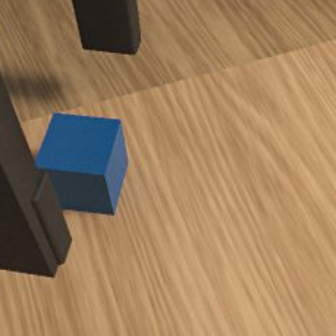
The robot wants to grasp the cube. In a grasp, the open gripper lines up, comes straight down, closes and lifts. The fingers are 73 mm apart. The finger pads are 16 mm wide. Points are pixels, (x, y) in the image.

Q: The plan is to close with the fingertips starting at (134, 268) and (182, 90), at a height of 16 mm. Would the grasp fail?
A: Yes
